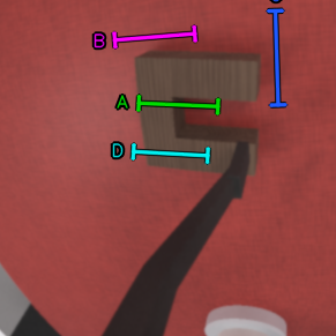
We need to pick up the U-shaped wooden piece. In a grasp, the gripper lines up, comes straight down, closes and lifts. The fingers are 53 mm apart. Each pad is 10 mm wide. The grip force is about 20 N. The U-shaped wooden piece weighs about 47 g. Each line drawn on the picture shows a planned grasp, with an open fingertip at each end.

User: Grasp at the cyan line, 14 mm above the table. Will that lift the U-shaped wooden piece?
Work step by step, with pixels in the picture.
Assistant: Open fingertips: (133, 151) and (207, 155)
Way in: a finger hits the U-shaped wooden piece at (214, 169).
Answer: No
